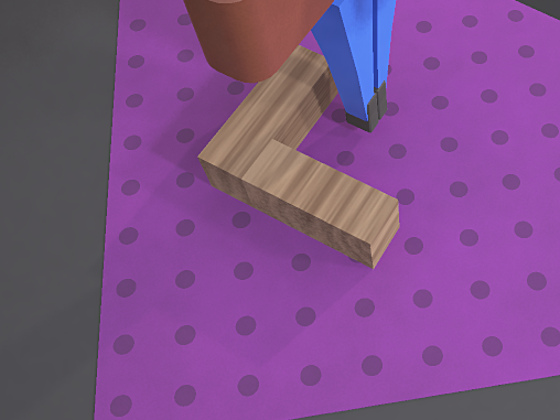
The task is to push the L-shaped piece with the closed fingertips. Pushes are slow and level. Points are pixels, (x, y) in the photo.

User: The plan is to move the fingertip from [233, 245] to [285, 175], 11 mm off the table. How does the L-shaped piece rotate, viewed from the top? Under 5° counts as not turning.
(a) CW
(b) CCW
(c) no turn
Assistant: c
